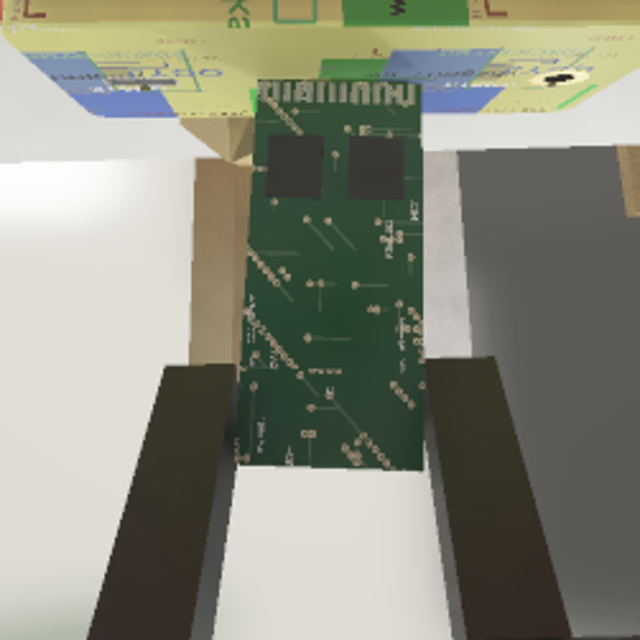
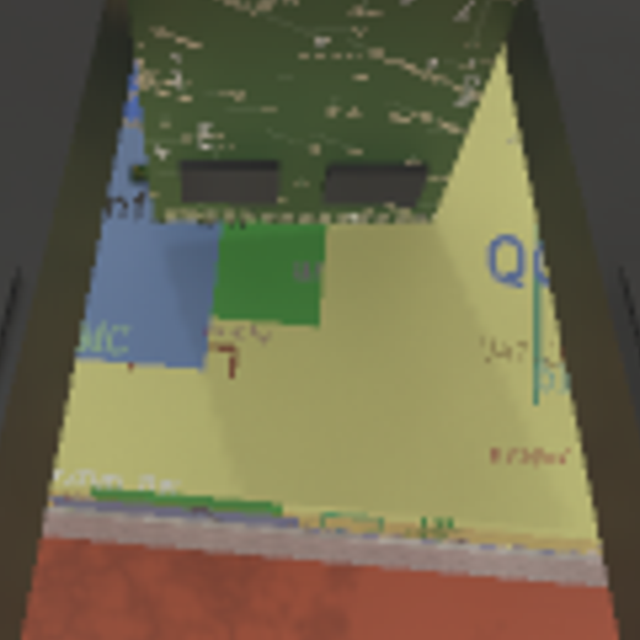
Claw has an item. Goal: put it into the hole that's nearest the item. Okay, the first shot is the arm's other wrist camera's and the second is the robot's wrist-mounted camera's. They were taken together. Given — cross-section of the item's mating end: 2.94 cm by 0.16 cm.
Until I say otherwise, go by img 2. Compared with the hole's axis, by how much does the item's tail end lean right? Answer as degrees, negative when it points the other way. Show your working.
Tip at [292, 215]
50 mm back along its center line: [318, 34]
If it were straight, that would be at [283, 37]
The difference has a component of 34.6 px right
At about 12.56 px/mm, that's 34.6 / 12.56 = 2.8 mm
Its tail end leans asin(2.8 / 50) = 3° that way, so its tip points left
Answer: 3
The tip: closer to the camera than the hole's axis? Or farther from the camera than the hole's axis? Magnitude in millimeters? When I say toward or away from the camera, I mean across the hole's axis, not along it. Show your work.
Img 2: tip at [292, 215], hole at [268, 184]
Img 1: tip at [339, 81], hole at [354, 80]
Let g be the gap along the axis, d the offset away from img 2's camera, and s the offset to the right in img 2
s ≈ 2.4 mm
In img 2 it looks -3.5 mm out along the axis: 0.29 g + 0.96 d - 0.02 s = -3.5
In img 1 it looks 0.2 mm out along the axis: 0.97 g + 0.25 d + 0.02 s = 0.2
Solving: g = 1.2 mm, d = -4.0 mm
Answer: 4.0 mm closer
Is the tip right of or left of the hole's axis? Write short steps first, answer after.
Tip at [292, 215], hole at [268, 184]
Gap along the axis ≈ 1.2 mm
Pushed straight in, it lands at [292, 219]
Its miss has a component of 22.1 px right
Scale that way ≈ 9.35 px/mm
Offset = 22.1 / 9.35 = 2.4 mm
Answer: Right
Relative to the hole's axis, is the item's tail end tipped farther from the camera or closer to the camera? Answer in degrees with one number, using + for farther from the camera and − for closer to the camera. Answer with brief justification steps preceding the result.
If it were straight, the item would be seen about 16° from end-on
It's seen about 16° from end-on
Its tail end leans 16 - 16 = 0°
Answer: 0
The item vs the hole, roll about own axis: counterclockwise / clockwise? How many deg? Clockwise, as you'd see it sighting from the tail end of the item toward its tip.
5 degrees counterclockwise
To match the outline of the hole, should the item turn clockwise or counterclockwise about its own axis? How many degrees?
5 degrees clockwise
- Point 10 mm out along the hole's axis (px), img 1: [356, 134]
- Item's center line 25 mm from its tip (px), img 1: [335, 225]
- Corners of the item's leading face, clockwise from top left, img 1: [257, 78], [422, 82], [421, 84], [258, 80]
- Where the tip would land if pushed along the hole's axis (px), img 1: [339, 75]
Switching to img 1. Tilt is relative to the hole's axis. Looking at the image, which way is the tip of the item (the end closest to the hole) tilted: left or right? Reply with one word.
right
